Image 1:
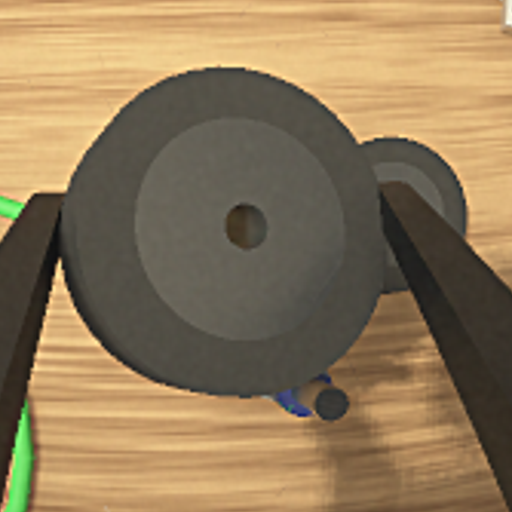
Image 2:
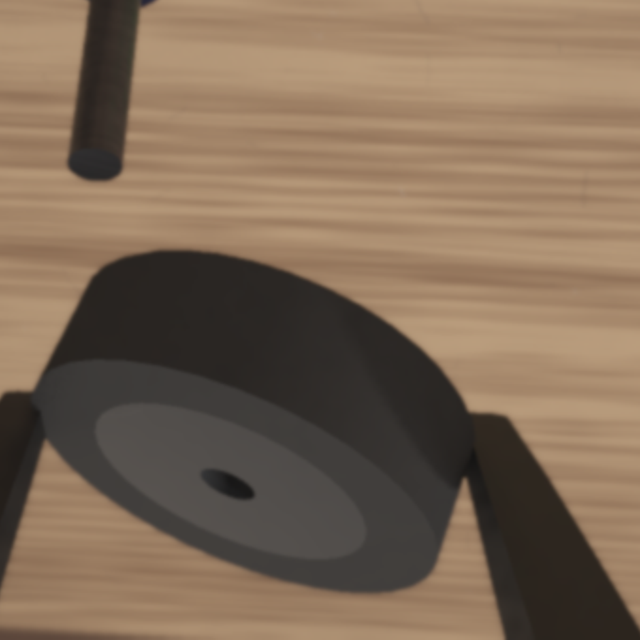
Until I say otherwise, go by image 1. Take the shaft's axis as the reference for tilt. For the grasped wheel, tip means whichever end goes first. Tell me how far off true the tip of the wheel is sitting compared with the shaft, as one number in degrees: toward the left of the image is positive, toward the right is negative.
19°
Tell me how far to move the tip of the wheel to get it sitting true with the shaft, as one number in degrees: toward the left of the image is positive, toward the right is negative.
-19°
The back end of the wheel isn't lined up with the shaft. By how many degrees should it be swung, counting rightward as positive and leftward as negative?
-19°
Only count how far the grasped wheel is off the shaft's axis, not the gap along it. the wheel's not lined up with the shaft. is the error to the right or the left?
to the left
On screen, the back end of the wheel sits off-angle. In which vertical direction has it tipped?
Up
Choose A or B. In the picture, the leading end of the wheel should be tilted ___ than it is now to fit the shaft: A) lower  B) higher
B
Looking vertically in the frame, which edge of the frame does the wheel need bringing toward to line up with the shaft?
The bottom edge
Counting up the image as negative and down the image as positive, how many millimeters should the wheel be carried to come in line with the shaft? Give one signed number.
+24.6 mm
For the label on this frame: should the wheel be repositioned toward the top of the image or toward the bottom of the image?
Bottom
